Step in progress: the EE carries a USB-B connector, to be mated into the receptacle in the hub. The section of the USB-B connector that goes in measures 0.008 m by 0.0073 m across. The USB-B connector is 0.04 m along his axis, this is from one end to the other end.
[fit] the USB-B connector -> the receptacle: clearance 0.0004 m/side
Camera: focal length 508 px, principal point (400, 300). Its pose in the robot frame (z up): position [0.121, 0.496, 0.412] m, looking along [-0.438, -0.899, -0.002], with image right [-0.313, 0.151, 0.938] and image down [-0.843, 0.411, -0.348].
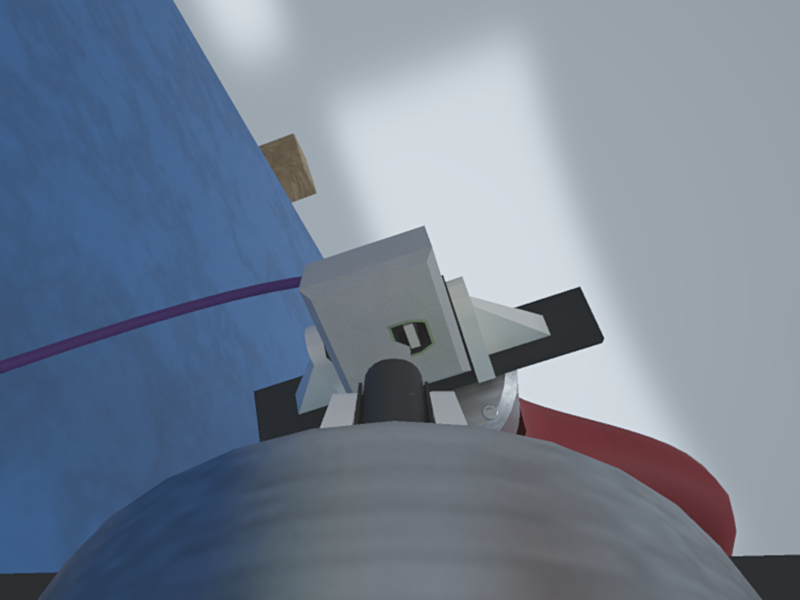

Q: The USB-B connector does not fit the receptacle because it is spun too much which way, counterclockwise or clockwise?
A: clockwise

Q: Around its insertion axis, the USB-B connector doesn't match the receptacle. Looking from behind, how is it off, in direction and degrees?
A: Clockwise by 17.7°

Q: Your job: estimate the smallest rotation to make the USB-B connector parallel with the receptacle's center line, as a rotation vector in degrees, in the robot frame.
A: [0, 1, 8]

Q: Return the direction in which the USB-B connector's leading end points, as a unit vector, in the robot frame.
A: [-0.14, -0.99, 0.09]

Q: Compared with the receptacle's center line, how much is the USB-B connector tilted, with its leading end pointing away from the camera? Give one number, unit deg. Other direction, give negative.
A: 7.8

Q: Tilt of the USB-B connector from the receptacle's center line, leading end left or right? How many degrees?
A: Right, 1.8 degrees

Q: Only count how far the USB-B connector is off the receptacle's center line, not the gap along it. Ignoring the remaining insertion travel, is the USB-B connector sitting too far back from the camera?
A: No.

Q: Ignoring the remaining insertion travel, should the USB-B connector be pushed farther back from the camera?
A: Yes.
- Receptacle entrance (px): (412, 338)
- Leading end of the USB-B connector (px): (393, 358)
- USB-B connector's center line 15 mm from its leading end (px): (393, 392)
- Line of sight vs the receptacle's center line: 30.9 degrees
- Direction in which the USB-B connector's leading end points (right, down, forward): [-0.02, -0.32, 0.95]
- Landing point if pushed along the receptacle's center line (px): (390, 334)
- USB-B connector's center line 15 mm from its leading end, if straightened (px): (397, 401)
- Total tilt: 8.0 degrees
